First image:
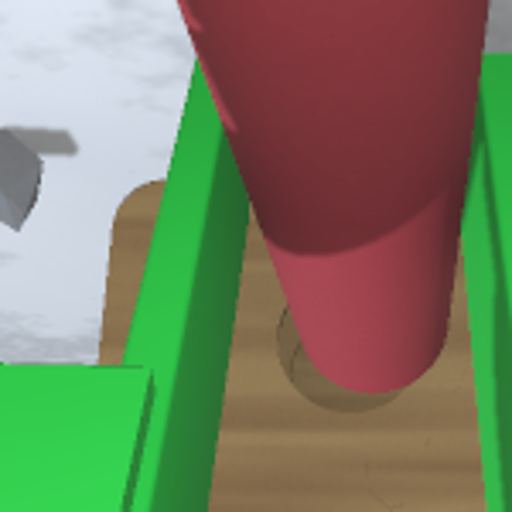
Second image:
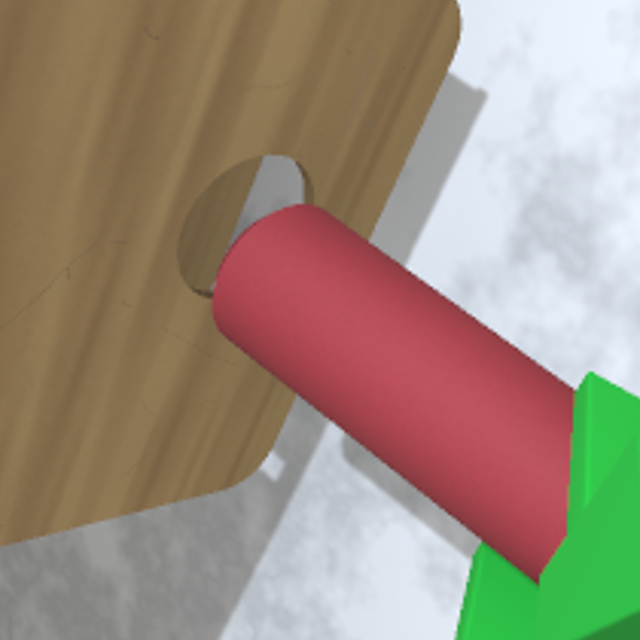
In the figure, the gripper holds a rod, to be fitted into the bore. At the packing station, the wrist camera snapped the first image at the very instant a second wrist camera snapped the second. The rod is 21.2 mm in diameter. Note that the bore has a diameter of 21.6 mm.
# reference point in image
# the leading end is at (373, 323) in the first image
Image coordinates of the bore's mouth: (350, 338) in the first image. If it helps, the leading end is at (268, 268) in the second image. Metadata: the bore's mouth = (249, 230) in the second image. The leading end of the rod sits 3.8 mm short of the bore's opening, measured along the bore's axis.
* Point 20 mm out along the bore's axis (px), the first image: (347, 301)
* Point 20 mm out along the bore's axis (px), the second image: (357, 316)
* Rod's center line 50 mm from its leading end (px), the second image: (561, 489)
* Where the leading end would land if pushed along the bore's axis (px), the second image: (248, 252)
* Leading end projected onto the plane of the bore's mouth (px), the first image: (373, 329)
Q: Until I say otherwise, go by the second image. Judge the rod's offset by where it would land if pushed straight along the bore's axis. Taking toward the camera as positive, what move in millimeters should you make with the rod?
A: 2.8 mm
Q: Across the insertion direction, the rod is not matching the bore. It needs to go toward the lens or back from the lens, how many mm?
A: Toward the lens, 2.8 mm.
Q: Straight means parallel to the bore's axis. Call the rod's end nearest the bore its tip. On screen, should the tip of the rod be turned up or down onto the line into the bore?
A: up
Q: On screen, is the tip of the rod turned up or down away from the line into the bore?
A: down
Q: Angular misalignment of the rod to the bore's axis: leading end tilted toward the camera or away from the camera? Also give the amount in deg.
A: Toward, 0.3°
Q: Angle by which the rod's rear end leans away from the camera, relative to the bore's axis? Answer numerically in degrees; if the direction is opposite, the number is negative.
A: 0.3
